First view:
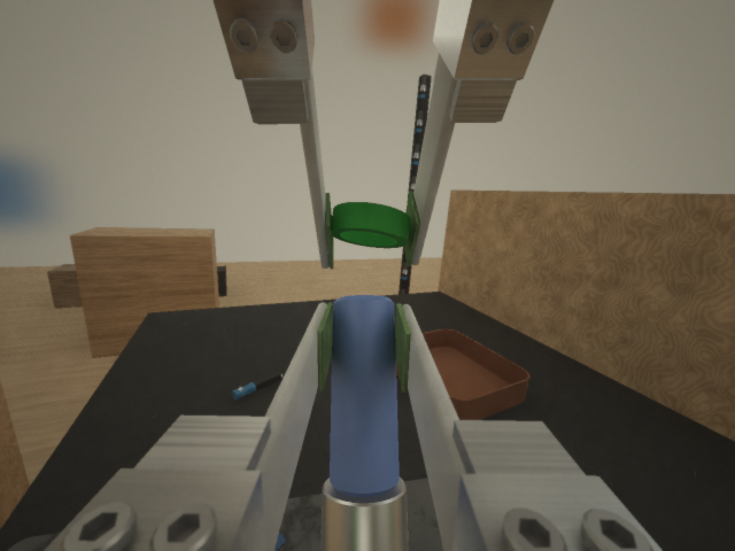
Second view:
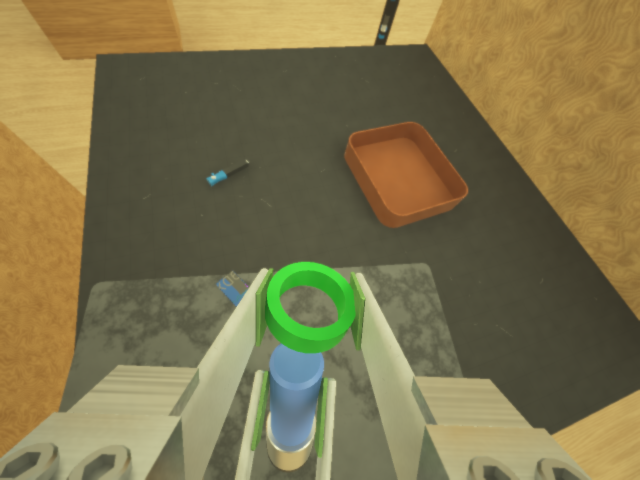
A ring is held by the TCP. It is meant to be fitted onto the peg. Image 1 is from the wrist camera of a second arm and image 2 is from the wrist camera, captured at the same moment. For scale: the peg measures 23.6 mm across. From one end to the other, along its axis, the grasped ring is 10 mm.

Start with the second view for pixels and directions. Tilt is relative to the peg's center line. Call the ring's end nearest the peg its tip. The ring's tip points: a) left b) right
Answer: a
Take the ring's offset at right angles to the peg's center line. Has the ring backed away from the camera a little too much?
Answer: Yes
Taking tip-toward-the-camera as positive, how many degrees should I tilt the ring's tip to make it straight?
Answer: 8 degrees
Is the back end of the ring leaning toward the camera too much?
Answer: Yes
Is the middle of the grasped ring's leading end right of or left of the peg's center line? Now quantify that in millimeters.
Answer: right, 2 mm
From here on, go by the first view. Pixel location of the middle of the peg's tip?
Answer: [363, 299]
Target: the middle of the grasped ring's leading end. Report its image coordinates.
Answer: [368, 239]
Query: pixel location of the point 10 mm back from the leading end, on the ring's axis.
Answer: [371, 216]
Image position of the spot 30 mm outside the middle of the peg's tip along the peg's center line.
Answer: [363, 226]
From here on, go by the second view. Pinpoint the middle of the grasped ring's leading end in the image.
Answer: [307, 311]
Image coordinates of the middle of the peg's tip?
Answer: [297, 359]
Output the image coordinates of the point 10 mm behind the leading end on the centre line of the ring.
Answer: [313, 296]
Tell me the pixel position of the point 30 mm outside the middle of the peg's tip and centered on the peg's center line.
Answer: [301, 314]
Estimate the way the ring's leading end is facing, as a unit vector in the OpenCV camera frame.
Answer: [-0.23, 0.71, 0.66]
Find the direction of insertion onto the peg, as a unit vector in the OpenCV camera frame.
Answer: [-0.10, 0.82, 0.57]
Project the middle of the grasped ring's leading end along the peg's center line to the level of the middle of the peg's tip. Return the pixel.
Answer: [303, 350]
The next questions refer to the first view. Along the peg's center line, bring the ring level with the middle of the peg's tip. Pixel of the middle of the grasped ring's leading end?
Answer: [369, 301]
